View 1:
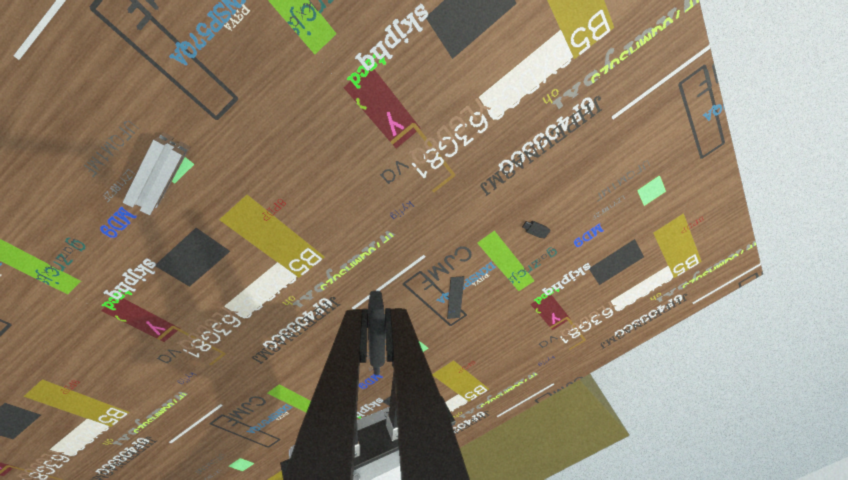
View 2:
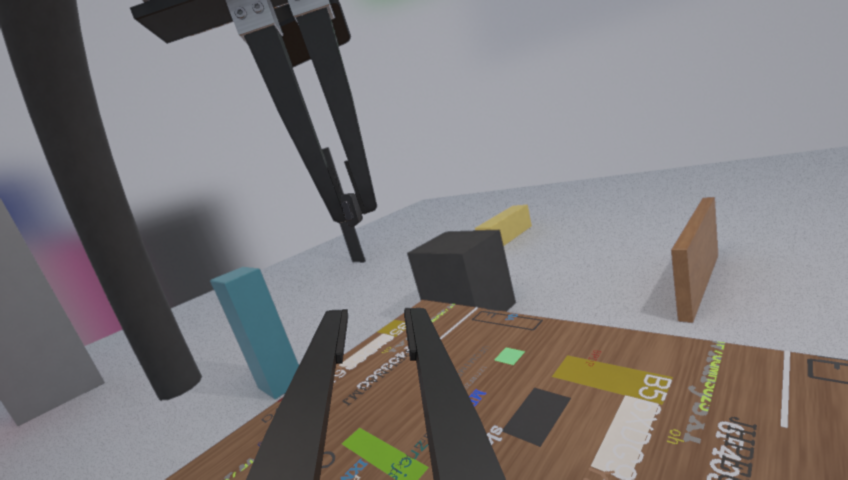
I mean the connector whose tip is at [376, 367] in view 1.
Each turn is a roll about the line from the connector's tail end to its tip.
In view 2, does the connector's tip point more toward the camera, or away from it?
Toward
